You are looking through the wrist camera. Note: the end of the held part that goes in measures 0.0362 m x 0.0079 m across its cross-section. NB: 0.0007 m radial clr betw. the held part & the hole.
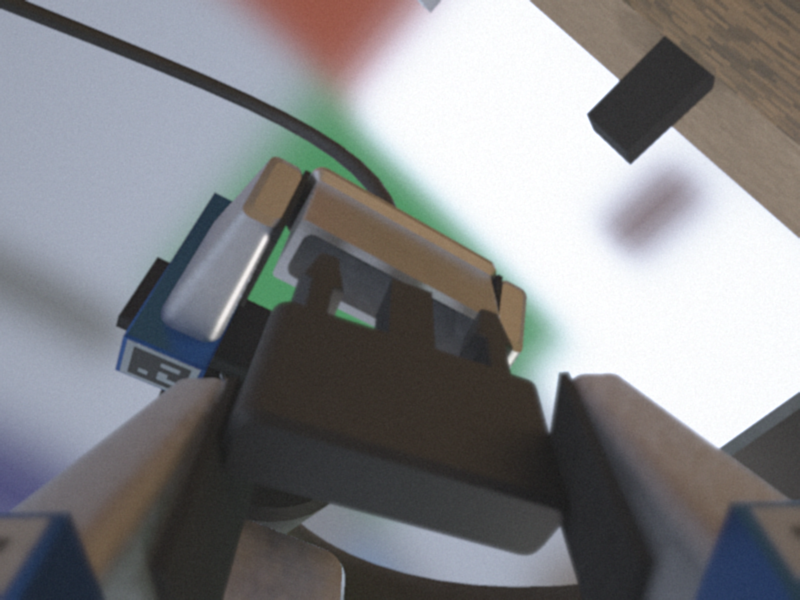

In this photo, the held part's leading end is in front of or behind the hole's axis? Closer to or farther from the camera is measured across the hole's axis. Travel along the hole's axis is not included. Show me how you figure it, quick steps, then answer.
Leading end at [403, 302], hole at [390, 301]
Gap along the axis ≈ 3.7 mm
Pushed straight in, it lands at [404, 291]
Its miss has a component of 10.9 px toward the viewer
Scale that way ≈ 4.81 px/mm
Offset = 10.9 / 4.81 = 2.3 mm
=> in front

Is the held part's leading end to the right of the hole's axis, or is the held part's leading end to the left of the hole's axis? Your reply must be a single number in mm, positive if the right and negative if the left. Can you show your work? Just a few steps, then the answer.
Leading end at [403, 302], hole at [390, 301]
Gap along the axis ≈ 3.7 mm
Pushed straight in, it lands at [404, 291]
Its miss has a component of 13.3 px to the right
Scale that way ≈ 5.63 px/mm
Offset = 13.3 / 5.63 = 2.4 mm
=> +2.4

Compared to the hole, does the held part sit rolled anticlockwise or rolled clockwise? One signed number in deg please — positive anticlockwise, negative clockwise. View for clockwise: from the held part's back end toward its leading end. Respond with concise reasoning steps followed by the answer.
Across its leading end, its midline runs from [312, 270] to [489, 331]
Matched to the hole, that would run from [318, 257] to [481, 342]
So it's rolled about 10° anticlockwise
=> +10

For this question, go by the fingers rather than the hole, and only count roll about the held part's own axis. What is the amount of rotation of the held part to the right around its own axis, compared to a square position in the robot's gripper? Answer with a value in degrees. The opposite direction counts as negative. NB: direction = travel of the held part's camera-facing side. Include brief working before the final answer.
Across its leading end, its midline runs from [312, 270] to [489, 331]
Square in the fingers, that would run from [308, 302] to [499, 302]
So it's rolled about 22° to the right
=> +22
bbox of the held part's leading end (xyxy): [305, 251, 499, 348]
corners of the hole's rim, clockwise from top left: [307, 230], [491, 328], [462, 363], [283, 272]
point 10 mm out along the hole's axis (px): [388, 333]
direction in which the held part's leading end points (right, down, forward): [0.02, -0.52, 0.85]
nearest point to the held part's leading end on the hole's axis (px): [389, 312]
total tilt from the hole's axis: 0°
